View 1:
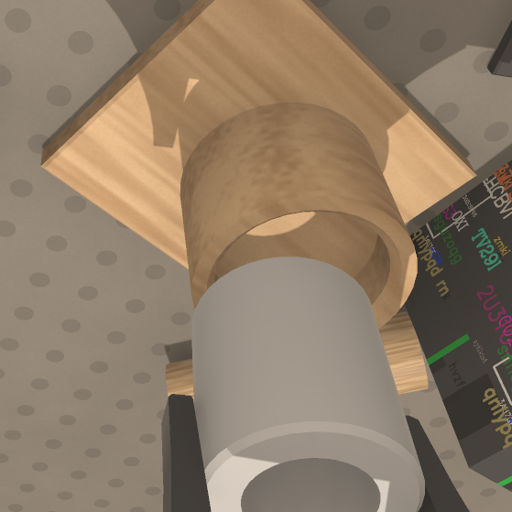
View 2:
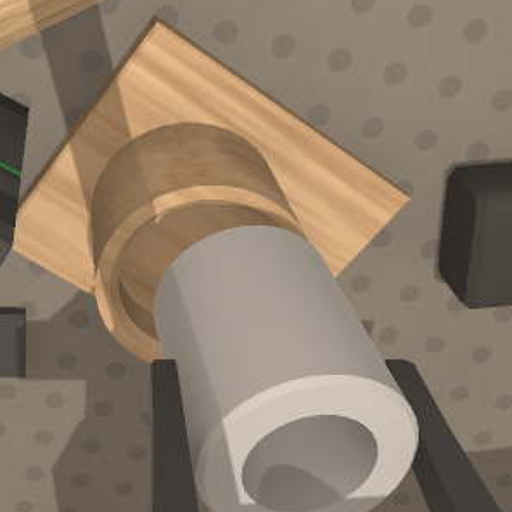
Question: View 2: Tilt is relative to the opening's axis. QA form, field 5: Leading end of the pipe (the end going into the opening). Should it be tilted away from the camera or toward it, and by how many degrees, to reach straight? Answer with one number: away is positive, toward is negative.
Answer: 5.7°

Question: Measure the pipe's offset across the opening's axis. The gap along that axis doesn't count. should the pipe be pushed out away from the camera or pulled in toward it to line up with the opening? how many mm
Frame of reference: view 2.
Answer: pushed out away from the camera, 0.8 mm

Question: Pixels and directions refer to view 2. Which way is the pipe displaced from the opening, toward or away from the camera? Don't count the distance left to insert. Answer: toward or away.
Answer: toward

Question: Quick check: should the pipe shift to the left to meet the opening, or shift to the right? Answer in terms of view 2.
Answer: It should shift to the left.

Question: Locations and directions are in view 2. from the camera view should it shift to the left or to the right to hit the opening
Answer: to the left

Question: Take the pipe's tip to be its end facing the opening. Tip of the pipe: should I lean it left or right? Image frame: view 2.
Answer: Right.

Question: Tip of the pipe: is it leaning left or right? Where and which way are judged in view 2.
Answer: Left.

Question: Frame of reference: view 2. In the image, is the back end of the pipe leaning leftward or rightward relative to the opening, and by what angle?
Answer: Rightward, 2.8°
